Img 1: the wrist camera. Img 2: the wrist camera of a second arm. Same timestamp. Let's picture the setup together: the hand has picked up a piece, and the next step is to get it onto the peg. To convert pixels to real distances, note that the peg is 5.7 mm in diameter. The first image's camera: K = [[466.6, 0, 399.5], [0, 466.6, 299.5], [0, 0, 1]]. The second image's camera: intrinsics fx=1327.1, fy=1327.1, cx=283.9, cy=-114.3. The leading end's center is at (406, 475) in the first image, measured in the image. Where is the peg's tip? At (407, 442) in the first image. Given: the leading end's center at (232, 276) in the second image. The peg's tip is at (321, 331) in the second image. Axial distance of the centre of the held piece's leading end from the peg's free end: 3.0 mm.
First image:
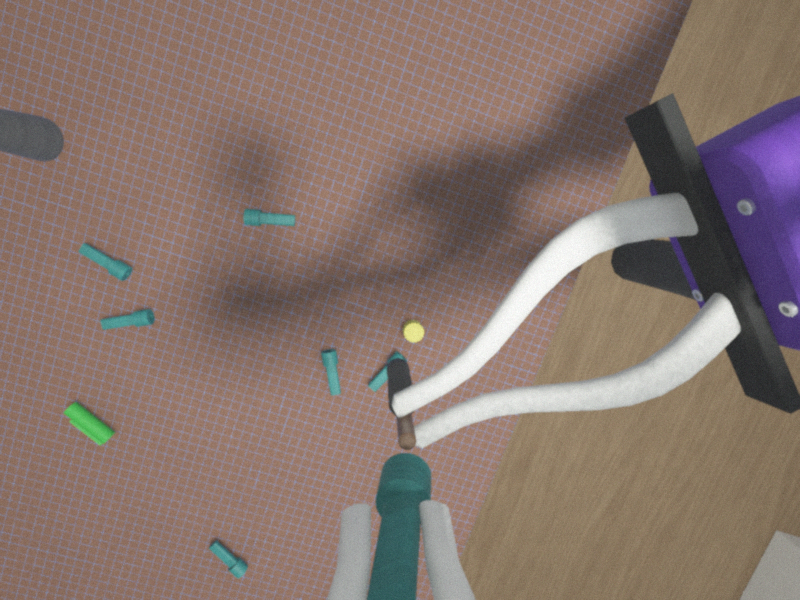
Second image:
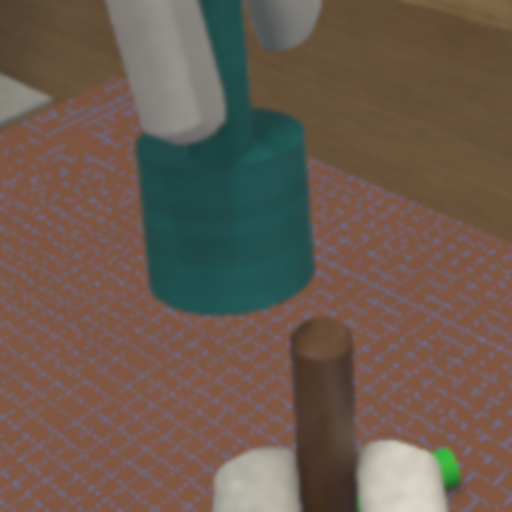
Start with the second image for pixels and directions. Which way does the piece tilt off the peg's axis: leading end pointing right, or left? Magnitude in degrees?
Right, 1 degree
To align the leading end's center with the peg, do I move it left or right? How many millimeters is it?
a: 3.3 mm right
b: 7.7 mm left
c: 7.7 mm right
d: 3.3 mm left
c
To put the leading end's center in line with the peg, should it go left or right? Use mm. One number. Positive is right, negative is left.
+7.7
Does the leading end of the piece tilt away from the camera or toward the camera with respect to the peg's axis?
Toward
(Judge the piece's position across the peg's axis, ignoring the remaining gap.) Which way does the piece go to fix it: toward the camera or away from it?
Toward the camera, 4.8 mm.
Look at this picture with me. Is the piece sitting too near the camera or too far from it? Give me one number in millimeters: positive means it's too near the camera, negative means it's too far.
-4.8 mm
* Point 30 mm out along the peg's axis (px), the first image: (414, 494)
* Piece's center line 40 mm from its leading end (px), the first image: (393, 581)
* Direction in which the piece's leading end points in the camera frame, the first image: [0.08, -0.22, 0.97]
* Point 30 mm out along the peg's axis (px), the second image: (308, 24)
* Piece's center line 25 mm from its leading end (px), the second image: (209, 12)
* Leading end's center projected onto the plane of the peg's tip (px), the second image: (234, 304)
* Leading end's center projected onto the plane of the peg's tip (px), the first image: (405, 470)
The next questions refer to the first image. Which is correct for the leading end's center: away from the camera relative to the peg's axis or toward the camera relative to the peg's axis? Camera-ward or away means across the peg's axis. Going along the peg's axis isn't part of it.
Away
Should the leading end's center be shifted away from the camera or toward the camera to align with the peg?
Toward
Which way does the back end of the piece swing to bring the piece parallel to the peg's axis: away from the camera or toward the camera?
Toward
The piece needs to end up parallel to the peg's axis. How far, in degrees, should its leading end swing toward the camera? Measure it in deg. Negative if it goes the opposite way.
-5
